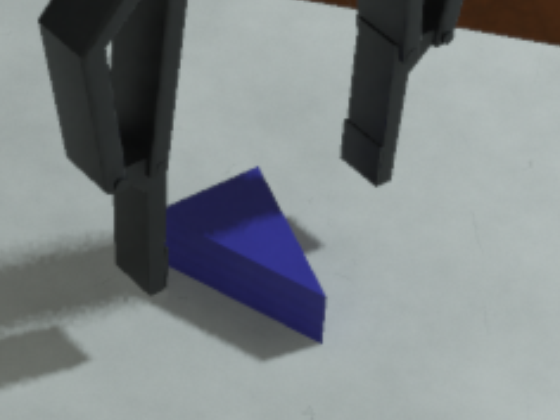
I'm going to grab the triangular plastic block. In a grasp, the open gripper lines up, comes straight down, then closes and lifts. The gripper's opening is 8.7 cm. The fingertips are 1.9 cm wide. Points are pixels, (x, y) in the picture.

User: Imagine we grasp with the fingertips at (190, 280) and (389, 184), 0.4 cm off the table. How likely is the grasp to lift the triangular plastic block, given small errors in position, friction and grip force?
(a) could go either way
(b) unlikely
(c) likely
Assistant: c
